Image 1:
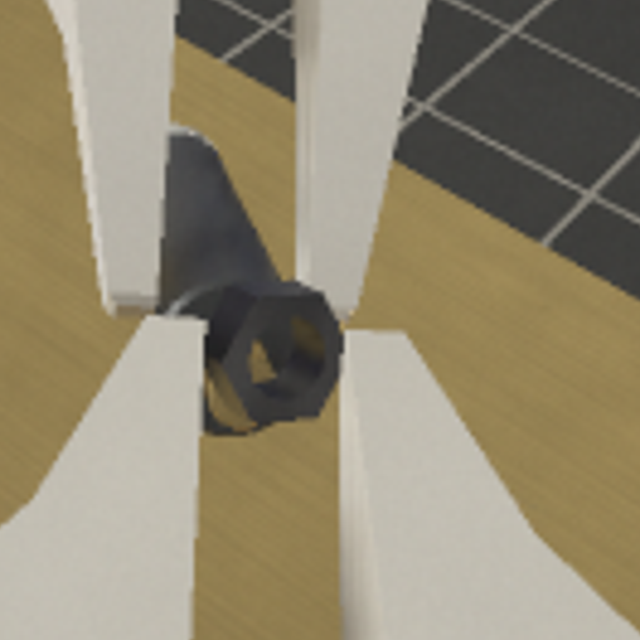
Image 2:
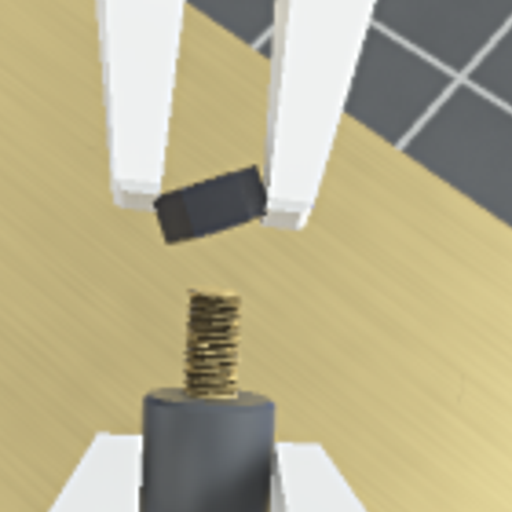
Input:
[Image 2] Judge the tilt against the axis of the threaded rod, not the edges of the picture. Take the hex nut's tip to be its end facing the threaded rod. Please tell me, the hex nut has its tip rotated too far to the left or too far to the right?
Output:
Too far to the right.
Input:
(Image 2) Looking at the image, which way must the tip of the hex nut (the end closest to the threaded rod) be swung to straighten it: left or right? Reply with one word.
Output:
left
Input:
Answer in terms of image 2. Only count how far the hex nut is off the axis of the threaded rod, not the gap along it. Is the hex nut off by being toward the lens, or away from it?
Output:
Toward the lens, 5.8 mm.
